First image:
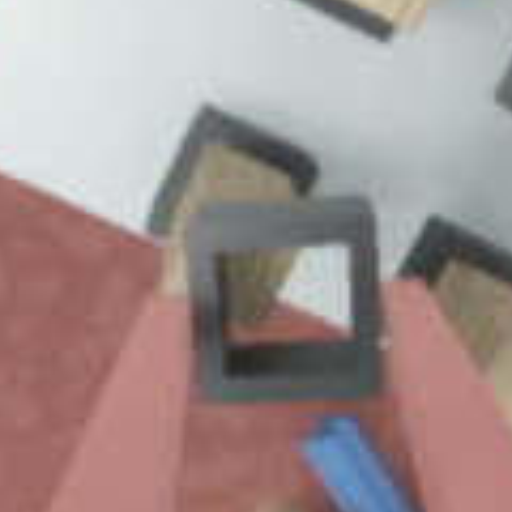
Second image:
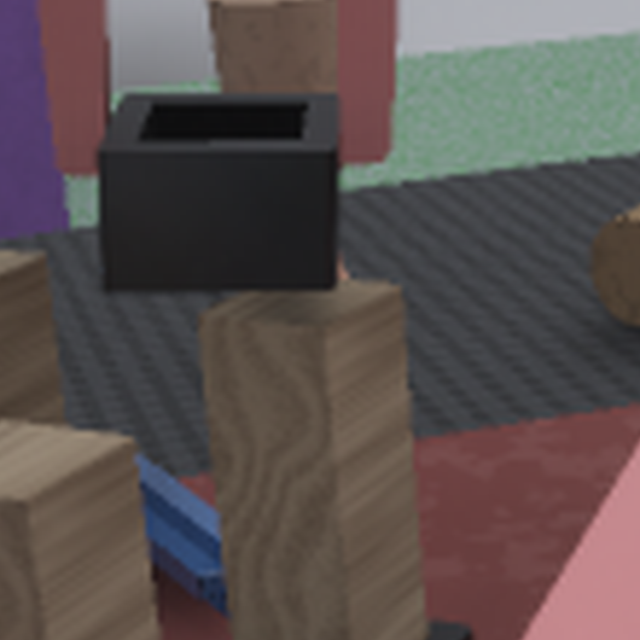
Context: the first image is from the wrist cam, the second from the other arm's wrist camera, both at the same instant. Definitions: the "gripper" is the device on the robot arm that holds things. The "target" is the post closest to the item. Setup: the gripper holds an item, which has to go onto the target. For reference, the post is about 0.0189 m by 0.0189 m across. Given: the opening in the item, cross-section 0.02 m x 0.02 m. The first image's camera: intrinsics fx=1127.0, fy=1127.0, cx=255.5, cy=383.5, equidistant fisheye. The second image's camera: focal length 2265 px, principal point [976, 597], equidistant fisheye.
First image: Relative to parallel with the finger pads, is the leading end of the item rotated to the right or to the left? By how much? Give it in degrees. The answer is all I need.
right, 3°

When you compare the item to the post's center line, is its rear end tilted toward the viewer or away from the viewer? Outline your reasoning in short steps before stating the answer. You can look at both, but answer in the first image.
If it were straight, the item would be seen about 17° from end-on
It's seen about 15° from end-on
Its rear end leans 17 - 15 = 2° toward the viewer, so its leading end points away from the viewer
Final answer: toward

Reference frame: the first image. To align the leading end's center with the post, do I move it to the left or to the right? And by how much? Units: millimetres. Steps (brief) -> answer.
Leading end at [288, 283], post at [231, 265]
Gap along the axis ≈ 5.8 mm
Pushed straight on, it lands at [286, 272]
Its miss has a component of 53.9 px to the right
Scale that way ≈ 5.89 px/mm
Offset = 53.9 / 5.89 = 9.2 mm
Final answer: left, 9.2 mm

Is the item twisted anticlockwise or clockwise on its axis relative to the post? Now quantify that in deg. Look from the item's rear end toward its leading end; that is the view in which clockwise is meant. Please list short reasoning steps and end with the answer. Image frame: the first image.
Across its leading end, its midline runs from [201, 287] to [375, 278]
Matched to the post, that would run from [209, 244] to [365, 321]
So it's rolled about 30° anticlockwise
Final answer: anticlockwise, 30°

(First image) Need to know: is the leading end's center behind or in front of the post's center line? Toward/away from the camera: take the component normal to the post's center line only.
behind

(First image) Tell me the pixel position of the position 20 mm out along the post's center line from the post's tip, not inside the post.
[231, 302]

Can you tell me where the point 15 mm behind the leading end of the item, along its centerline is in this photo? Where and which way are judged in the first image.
[285, 308]

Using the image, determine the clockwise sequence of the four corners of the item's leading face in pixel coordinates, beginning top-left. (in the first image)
[194, 202], [371, 193], [378, 361], [208, 369]

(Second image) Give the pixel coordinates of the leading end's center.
[225, 256]

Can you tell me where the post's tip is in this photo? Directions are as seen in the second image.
[300, 299]

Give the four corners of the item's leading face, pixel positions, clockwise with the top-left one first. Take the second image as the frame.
[125, 223], [341, 222], [336, 292], [99, 294]

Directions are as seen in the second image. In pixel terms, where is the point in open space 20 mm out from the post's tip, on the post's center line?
[289, 144]

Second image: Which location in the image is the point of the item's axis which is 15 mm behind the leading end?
[224, 140]

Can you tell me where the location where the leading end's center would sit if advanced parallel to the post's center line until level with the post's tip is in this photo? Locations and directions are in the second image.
[229, 300]

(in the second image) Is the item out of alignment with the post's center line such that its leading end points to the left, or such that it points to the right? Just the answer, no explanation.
left
